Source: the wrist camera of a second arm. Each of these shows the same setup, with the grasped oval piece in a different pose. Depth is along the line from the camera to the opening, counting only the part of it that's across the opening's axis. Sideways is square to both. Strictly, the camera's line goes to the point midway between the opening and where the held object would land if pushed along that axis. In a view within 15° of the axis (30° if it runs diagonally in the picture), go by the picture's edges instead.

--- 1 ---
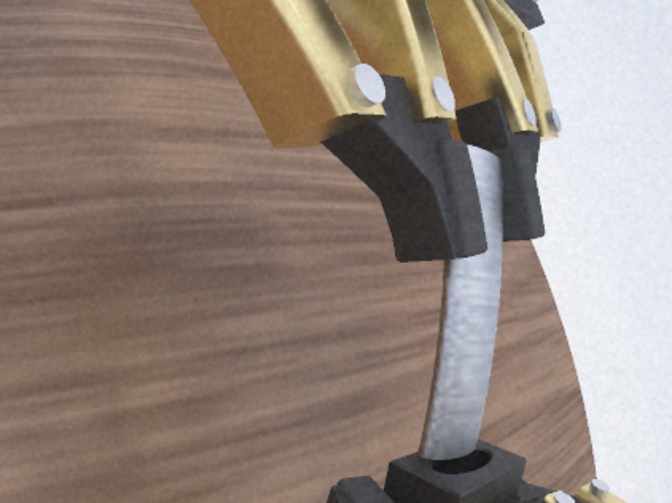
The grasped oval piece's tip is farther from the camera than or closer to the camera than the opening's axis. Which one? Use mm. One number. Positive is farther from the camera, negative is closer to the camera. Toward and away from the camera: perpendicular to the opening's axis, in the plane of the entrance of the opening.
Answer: +2
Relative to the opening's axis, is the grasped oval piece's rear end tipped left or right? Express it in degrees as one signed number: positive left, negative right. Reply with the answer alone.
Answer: -1

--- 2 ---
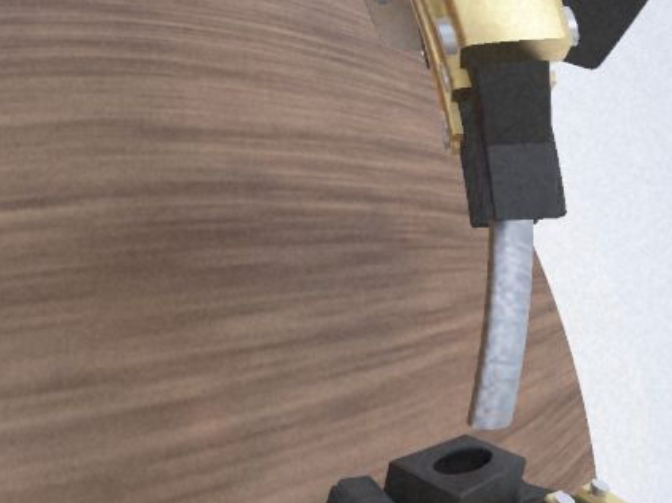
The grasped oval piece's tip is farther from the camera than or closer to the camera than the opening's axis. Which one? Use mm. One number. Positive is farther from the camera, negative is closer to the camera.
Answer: +5
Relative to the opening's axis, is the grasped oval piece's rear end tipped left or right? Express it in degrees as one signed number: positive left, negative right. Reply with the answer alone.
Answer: -2

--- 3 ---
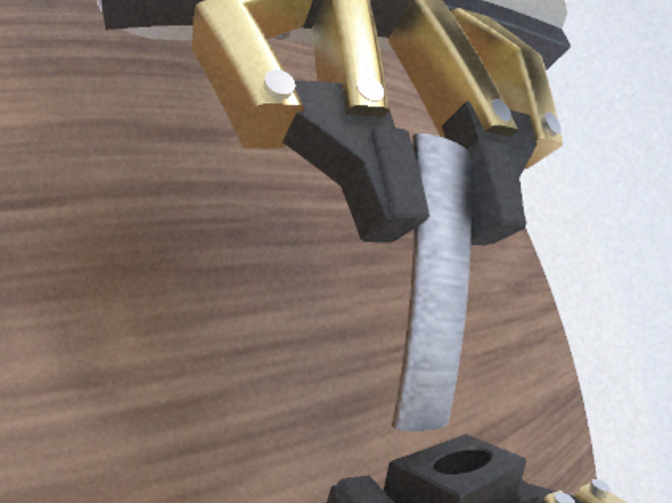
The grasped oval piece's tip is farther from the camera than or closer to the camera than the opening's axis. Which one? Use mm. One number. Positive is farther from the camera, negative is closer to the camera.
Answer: +5
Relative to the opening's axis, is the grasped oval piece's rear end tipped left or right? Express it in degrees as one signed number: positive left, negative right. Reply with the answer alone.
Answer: -2

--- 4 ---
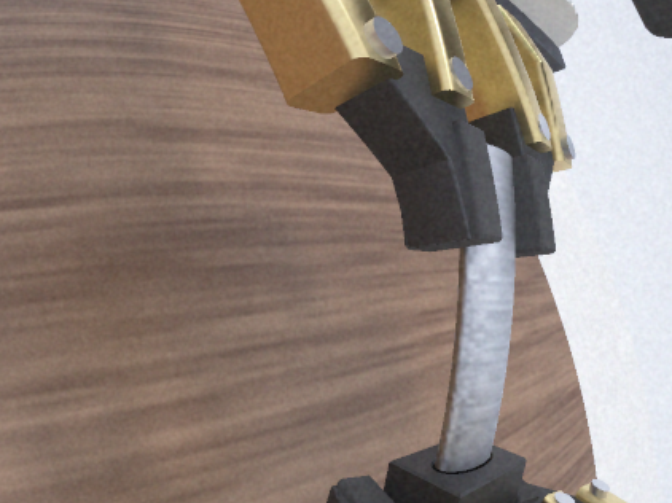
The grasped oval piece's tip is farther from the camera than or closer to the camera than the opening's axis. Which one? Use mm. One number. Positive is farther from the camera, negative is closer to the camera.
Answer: 0
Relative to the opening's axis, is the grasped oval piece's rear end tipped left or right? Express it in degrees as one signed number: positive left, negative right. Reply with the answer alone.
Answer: 0

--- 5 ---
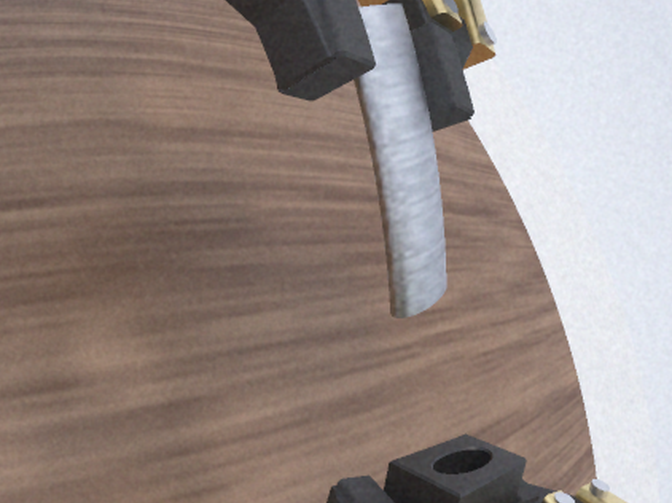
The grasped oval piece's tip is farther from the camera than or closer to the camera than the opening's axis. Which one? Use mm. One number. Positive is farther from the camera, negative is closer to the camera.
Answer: +8
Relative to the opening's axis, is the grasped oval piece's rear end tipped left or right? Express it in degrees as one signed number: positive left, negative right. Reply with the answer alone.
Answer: +3
